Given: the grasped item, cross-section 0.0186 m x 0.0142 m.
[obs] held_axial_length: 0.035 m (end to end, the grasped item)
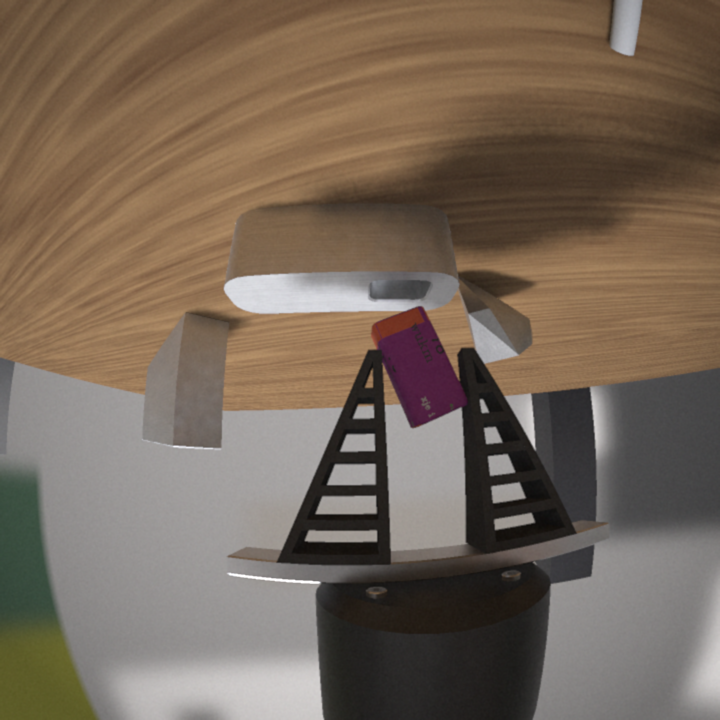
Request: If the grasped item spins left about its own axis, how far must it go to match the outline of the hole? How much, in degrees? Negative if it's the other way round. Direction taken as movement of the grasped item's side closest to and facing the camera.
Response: -2
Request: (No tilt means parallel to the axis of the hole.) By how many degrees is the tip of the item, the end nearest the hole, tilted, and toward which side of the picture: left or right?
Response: 21° to the left
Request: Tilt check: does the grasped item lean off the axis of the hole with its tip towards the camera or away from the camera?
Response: towards
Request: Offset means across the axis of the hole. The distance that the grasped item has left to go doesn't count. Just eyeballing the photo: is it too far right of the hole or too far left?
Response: It's too far left.
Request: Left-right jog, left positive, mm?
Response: -2 mm
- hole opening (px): [399, 291]
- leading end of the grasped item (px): [396, 320]
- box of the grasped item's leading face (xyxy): [371, 304, 422, 336]
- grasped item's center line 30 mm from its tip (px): [433, 403]
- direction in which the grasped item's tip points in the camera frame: [-0.38, -0.90, 0.23]
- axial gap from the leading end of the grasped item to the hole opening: 10 mm
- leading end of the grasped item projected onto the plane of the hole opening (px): [394, 293]
